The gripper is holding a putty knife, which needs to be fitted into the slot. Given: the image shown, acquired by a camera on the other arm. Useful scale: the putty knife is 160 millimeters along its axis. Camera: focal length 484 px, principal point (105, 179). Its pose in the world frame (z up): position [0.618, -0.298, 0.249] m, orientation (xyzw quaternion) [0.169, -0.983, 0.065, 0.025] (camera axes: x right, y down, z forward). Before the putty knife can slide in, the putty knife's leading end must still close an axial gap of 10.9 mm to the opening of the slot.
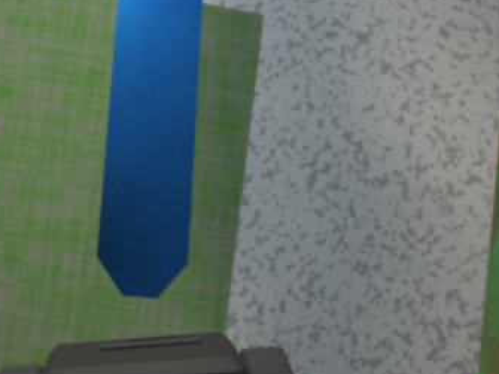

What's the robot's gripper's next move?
Swing the putty knife's tail end 9° to the left and 10° nearer to the camera, pivoting on its tip. Twist it 4° clockwise, as seen from its tail end. Move the putty knife 1 mm to the right and 1 mm further from the camera. Then guide it straight in.

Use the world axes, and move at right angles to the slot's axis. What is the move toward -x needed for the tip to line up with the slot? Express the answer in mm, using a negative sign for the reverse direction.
+1

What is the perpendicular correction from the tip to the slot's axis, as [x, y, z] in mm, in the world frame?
[-1.4, -0.8, -1.0]

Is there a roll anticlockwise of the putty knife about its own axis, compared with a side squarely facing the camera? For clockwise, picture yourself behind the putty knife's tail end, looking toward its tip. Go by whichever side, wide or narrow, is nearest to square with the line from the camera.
yes

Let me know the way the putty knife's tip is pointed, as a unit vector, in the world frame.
[-0.25, 0.97, 0.02]
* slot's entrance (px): (150, 344)
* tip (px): (139, 297)
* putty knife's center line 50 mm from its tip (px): (154, 77)
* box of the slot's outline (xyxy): [100, 338, 201, 350]
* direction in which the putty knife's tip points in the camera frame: [-0.08, 0.99, -0.15]
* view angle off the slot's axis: 70°
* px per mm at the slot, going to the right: 4.5
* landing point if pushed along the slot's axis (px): (144, 346)
